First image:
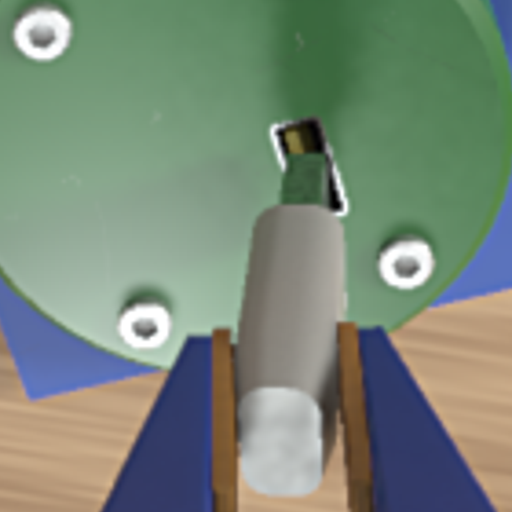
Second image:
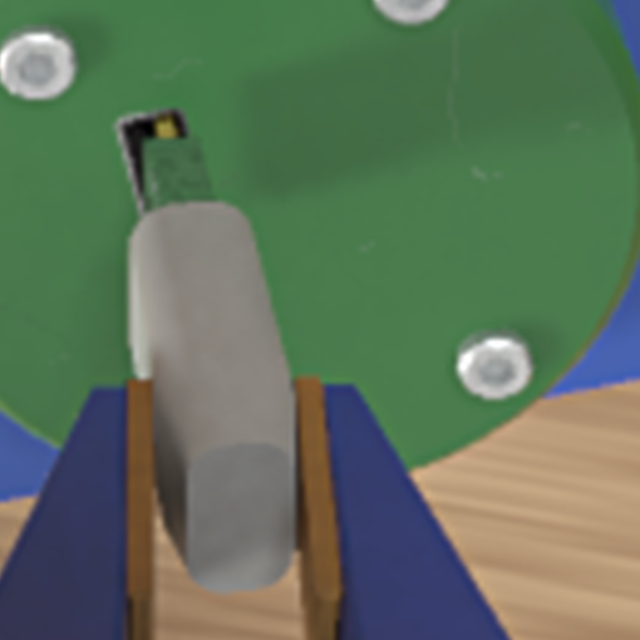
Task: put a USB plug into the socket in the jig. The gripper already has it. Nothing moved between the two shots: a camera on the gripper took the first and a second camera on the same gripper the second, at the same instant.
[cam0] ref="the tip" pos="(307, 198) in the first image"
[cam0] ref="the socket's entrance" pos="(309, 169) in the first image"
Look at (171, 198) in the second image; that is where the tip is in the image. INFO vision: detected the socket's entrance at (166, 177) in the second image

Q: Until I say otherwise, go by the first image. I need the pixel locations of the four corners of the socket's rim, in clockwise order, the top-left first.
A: (272, 128), (317, 117), (345, 211), (302, 221)

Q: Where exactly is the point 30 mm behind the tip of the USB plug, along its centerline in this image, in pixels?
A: (287, 380)

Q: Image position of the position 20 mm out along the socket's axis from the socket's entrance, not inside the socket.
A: (316, 273)

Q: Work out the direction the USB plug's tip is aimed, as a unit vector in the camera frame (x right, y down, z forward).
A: [0.10, -0.37, 0.92]

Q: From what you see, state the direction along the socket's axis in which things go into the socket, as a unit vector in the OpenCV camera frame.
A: [0.00, -0.33, 0.94]

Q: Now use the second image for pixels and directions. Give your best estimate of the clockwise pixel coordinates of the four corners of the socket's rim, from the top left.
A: (118, 121), (179, 109), (212, 231), (153, 243)

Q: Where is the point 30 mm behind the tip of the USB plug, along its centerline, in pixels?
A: (223, 436)

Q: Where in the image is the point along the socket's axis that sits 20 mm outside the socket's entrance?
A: (171, 331)

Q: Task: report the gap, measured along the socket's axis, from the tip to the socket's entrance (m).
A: 0.0043 m

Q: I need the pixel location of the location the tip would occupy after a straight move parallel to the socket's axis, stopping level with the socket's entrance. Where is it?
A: (170, 167)

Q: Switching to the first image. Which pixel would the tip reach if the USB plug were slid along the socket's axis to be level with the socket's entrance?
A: (306, 177)

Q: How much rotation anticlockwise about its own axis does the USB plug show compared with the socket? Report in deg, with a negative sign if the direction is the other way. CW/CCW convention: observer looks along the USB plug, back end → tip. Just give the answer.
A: -13

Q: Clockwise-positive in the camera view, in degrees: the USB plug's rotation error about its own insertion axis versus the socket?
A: 13°

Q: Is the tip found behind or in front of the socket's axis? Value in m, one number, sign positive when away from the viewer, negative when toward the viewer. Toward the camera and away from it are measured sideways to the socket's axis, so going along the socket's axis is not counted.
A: 0.0009

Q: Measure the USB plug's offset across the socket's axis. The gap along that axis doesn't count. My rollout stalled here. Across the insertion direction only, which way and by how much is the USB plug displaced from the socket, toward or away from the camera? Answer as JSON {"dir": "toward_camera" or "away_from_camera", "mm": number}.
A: {"dir": "away_from_camera", "mm": 0.9}

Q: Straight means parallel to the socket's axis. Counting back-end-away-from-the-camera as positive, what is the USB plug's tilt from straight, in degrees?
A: 2 degrees

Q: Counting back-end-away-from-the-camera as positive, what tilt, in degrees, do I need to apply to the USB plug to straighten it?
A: -2 degrees

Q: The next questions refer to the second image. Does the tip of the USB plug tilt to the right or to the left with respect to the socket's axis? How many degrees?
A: Left, 6°

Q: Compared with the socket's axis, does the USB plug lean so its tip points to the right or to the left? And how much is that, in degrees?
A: Left, 6°
